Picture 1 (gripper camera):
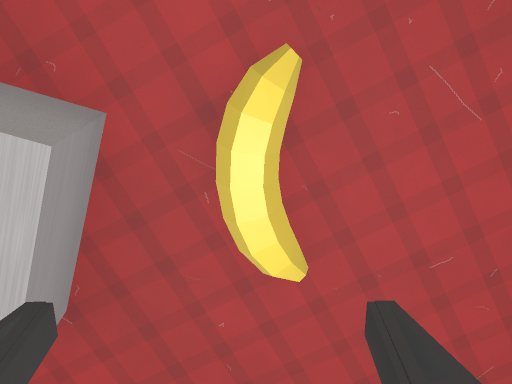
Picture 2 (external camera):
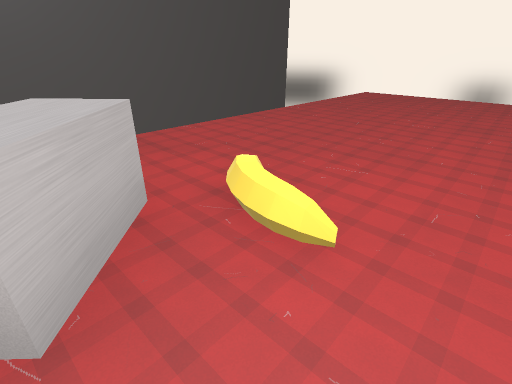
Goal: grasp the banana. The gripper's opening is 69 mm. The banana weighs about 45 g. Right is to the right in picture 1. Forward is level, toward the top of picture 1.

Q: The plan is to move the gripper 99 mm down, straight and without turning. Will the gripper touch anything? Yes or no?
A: No

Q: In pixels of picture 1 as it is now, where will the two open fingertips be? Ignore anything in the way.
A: (147, 182) and (314, 182)

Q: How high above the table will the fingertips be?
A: 33 mm

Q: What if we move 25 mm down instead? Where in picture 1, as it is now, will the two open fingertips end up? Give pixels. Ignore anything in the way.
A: (90, 267) and (346, 266)

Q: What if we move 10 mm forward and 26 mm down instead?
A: (88, 229) and (347, 228)

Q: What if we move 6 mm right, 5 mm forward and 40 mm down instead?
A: (126, 228) and (359, 228)

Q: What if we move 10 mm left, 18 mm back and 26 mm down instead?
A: (63, 321) and (306, 320)

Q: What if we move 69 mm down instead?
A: (130, 208) and (324, 208)
